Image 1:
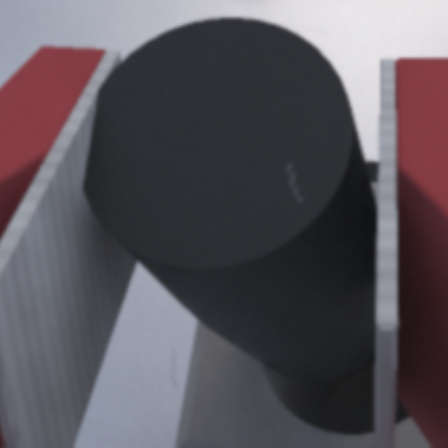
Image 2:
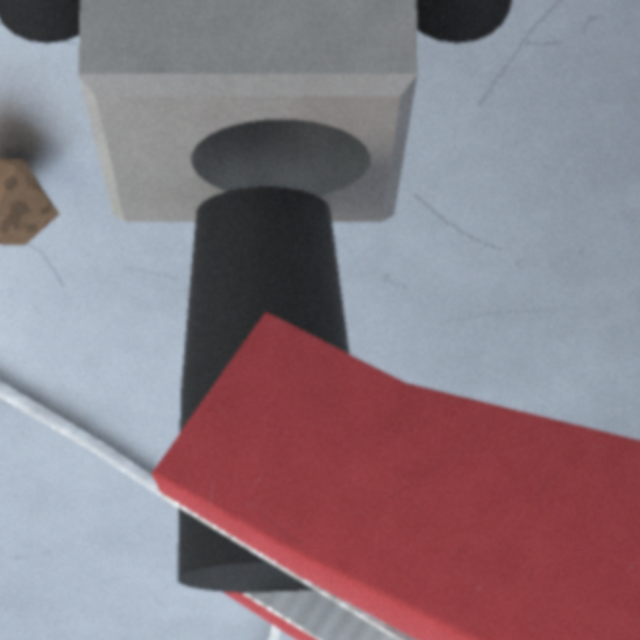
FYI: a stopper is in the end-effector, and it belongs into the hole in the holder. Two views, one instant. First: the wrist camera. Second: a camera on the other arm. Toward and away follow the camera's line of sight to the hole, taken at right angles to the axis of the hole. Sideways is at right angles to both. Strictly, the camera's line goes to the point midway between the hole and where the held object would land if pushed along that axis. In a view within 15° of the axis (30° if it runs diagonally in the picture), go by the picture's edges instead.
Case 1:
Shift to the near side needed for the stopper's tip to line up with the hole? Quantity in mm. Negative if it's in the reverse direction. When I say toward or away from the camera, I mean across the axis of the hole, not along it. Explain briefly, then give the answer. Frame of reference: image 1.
Image 1: tip at (315, 313), hole at (354, 346)
Image 2: tip at (263, 213), hole at (280, 161)
Let g be the gap along the axis, d the offset away from image 1's camera, and s the offset to the right in image 1
s ≈ -2.2 mm
In image 1 it looks 4.3 mm out along the axis: 0.32 g + 0.95 d + 0.03 s = 4.3
In image 2 it looks 5.2 mm out along the axis: 0.9 g + 0.21 d - 0.38 s = 5.2
Solving: g = 4.1 mm, d = 3.2 mm
Answer: 3.2
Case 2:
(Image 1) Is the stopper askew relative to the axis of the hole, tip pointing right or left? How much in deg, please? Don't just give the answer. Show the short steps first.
Tip at (315, 313)
30 mm back along its center line: (241, 187)
If it were straight, that would be at (255, 178)
The difference has a component of 16.1 px left
At about 13.86 px/mm, that's 16.1 / 13.86 = 1.2 mm
Its back end leans asin(1.2 / 30) = 2° that way, so its tip points right
Answer: right, 2 deg
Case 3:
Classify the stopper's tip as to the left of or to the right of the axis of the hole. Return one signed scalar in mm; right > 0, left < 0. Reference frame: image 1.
-2.2
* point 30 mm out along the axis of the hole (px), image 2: (280, 445)
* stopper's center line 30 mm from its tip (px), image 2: (270, 497)
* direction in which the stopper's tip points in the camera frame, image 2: [-0.02, -0.98, 0.18]
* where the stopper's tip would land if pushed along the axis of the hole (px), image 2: (263, 176)
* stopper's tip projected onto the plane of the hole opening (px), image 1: (322, 326)
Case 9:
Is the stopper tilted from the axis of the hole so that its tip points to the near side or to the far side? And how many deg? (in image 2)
near side, 2 deg
